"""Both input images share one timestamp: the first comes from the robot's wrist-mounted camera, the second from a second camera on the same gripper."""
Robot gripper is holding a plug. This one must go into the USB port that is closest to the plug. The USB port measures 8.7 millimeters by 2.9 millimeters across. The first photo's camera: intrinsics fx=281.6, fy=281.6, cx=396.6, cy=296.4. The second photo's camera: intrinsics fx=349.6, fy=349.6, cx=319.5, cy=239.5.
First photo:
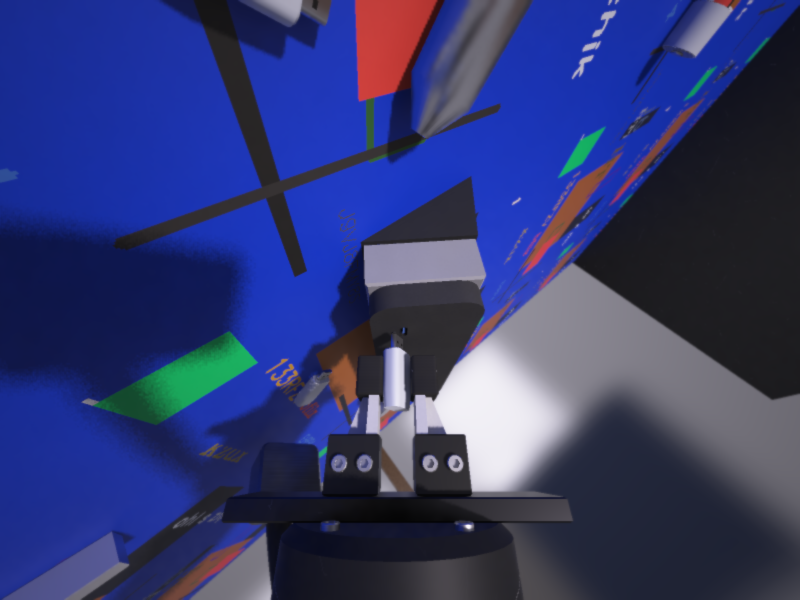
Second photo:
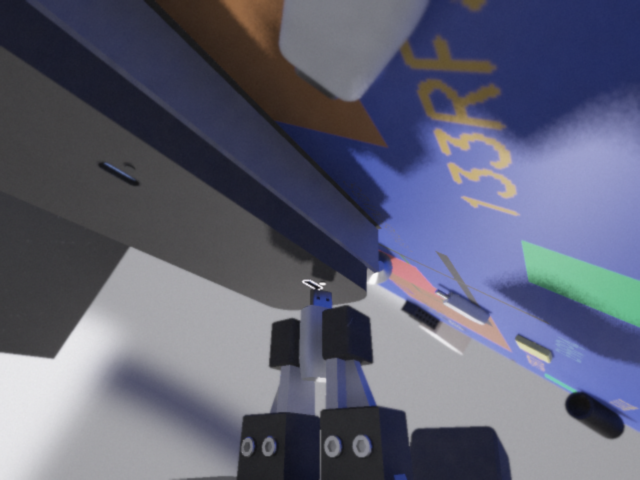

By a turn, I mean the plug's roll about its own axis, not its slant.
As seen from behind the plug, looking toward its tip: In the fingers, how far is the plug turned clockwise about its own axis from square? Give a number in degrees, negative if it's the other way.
-27
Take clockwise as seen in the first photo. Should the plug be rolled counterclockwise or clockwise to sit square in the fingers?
Clockwise
